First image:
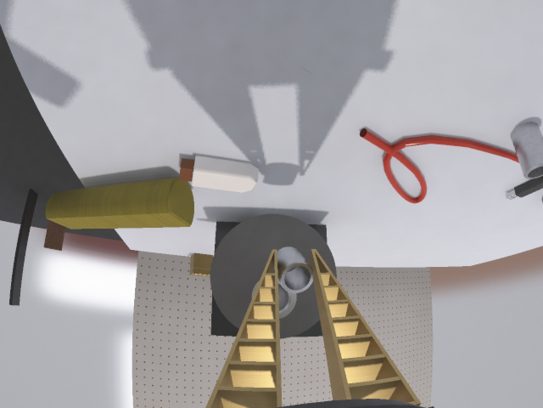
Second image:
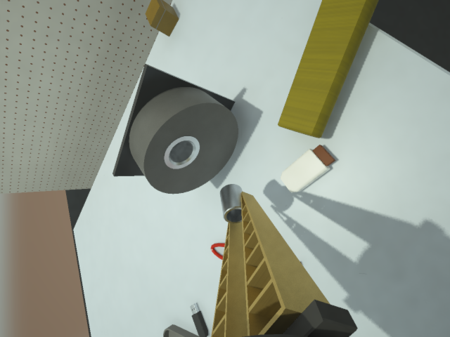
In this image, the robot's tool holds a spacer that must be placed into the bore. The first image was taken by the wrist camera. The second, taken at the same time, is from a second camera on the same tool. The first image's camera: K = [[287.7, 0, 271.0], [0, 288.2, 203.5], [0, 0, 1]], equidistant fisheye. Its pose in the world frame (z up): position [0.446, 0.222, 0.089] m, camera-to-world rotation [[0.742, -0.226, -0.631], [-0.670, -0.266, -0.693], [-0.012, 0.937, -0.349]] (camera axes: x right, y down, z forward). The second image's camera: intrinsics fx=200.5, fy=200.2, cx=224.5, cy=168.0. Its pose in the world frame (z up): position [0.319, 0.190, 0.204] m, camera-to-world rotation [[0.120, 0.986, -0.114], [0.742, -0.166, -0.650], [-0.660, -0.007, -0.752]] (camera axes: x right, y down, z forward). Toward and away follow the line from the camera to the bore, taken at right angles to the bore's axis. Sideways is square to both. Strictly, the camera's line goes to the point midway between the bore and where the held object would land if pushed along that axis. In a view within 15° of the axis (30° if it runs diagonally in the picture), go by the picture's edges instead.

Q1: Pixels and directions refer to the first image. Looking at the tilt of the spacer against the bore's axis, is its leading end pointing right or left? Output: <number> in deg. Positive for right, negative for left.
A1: -6
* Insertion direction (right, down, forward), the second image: [-0.60, -0.60, 0.53]
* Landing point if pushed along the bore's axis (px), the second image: (198, 157)

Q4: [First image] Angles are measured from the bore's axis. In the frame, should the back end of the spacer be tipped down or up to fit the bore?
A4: up

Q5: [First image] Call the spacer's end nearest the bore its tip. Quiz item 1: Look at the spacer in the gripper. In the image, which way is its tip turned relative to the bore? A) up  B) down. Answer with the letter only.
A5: A
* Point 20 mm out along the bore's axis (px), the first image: (276, 296)
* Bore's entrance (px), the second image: (182, 153)

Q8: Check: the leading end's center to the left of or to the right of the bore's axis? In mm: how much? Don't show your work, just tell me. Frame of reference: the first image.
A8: Right, 4.5 mm

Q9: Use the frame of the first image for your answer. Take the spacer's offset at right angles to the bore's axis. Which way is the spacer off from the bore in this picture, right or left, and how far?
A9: Right, 4.5 mm
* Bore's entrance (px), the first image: (274, 297)
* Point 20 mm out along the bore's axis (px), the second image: (193, 164)
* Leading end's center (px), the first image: (287, 261)
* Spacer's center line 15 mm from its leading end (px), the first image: (292, 269)

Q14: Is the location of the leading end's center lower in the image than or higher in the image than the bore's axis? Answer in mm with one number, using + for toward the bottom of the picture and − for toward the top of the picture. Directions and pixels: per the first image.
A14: -23.3

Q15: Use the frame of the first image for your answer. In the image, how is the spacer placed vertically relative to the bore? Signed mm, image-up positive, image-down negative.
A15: +23.3 mm
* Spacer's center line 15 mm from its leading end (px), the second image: (233, 204)
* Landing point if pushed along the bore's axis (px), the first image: (279, 271)
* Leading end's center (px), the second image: (231, 192)
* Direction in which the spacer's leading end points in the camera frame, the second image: [-0.13, -0.60, 0.79]
